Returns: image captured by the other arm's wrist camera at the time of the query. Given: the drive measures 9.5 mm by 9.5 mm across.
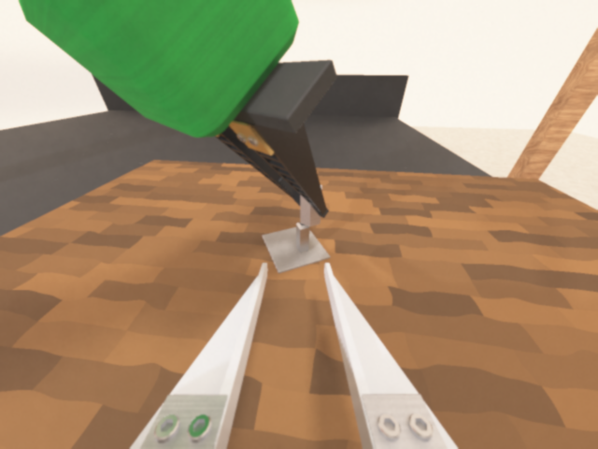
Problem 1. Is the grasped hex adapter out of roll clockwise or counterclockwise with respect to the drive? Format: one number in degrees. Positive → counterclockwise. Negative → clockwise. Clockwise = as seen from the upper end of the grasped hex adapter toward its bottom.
2
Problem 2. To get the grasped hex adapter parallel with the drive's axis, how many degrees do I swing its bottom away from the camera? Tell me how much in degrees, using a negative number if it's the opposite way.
2
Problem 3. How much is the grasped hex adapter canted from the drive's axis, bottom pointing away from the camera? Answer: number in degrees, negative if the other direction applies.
-2
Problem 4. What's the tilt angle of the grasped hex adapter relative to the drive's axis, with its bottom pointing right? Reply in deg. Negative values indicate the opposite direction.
1
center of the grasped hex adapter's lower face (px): [310, 220]
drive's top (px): [303, 223]
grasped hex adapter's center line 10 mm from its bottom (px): [310, 210]
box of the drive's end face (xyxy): [297, 220, 308, 227]
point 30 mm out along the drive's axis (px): [303, 192]
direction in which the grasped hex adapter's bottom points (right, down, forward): [0.01, 0.84, 0.55]
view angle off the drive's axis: 55°
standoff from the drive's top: 1.5 mm
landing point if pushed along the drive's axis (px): [310, 222]
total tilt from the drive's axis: 2°
